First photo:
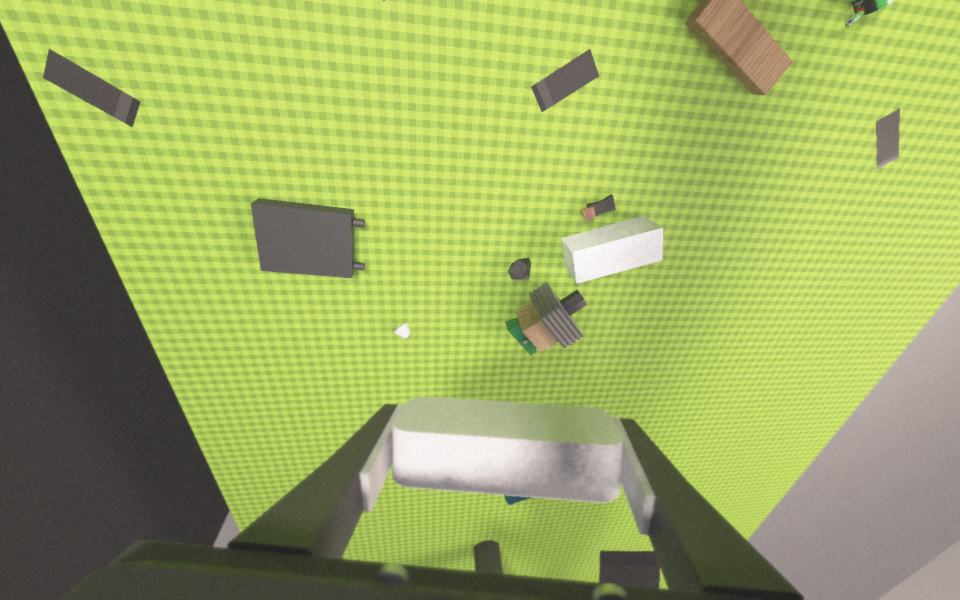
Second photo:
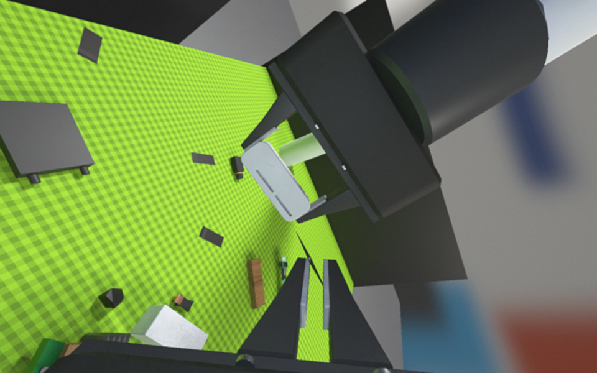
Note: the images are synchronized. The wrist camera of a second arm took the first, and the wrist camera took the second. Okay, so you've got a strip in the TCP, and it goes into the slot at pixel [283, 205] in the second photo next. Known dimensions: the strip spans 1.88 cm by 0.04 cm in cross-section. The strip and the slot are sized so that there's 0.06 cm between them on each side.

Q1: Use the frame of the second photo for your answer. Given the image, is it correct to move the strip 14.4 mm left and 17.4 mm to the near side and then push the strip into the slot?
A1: No. Tilt the strip's rear end 7° left and 5° to the far side, pivoting on its tip. Twist it 7° counterclockwise, as seen from its rear end. Then make that move, and guide it straight in.
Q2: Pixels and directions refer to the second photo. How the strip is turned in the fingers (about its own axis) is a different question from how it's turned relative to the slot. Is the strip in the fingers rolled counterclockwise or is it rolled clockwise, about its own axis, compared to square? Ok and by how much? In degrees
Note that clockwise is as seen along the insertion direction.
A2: counterclockwise, 30°
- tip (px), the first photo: (630, 551)
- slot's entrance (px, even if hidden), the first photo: (560, 462)
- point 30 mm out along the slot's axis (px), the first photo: (555, 552)
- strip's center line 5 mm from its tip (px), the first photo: (629, 568)
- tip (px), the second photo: (302, 243)
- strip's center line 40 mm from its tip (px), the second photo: (316, 273)
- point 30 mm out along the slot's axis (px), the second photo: (280, 219)
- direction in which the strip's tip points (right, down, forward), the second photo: [-0.16, -0.08, 0.98]
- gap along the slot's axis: 26.6 mm
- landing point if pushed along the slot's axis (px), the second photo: (301, 228)
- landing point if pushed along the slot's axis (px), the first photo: (636, 470)
